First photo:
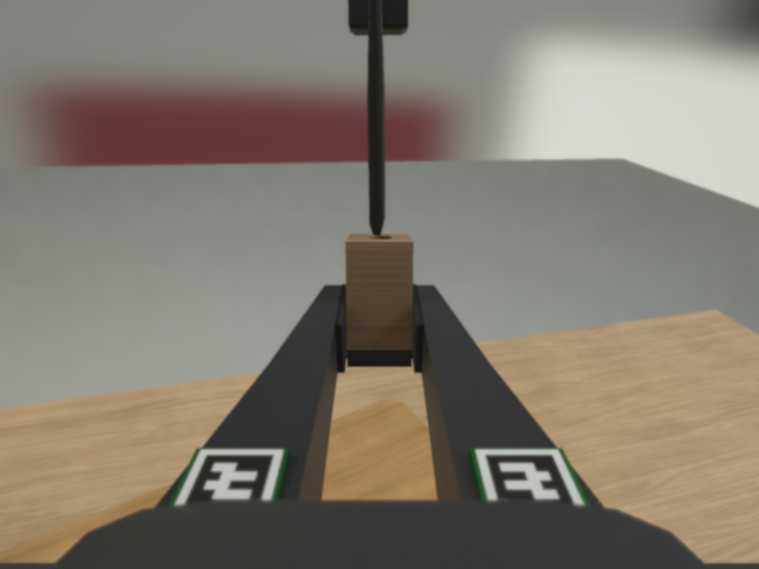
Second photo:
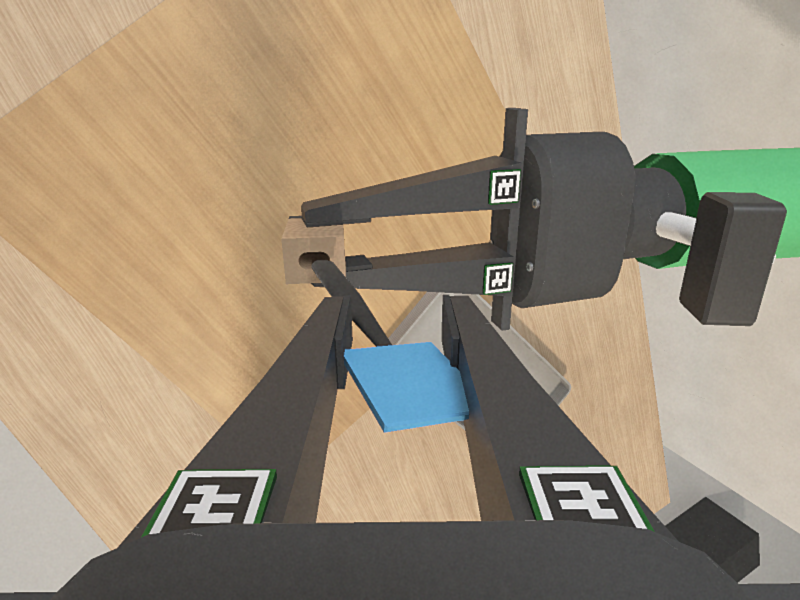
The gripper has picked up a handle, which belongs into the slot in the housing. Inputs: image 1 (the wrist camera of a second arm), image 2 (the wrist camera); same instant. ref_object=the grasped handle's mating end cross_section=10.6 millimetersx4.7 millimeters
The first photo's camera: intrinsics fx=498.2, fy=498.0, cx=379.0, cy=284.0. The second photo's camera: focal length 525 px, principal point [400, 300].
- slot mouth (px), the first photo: [379, 237]
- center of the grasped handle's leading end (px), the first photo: [377, 232]
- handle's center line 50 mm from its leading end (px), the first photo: [375, 72]
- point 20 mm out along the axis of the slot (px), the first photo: [379, 178]
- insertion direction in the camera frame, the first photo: [0.00, 0.98, 0.20]
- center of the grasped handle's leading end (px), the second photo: [321, 263]
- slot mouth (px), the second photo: [314, 260]
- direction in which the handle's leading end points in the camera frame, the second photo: [-0.37, -0.37, 0.86]
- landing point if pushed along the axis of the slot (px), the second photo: [321, 261]
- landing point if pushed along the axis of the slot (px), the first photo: [377, 238]
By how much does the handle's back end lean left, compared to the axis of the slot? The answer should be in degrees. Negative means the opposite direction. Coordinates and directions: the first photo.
0
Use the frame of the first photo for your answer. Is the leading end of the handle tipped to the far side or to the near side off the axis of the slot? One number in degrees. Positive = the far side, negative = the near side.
15
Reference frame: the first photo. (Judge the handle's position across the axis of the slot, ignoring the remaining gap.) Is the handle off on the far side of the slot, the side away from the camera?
No
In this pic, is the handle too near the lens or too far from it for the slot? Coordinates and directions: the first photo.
Too near
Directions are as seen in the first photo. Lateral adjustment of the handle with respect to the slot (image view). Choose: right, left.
Right
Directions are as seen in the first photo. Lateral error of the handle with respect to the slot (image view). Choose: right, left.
Left
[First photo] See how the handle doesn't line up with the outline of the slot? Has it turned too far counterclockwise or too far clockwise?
clockwise
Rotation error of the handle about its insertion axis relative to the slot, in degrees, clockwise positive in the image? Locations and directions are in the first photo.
+6
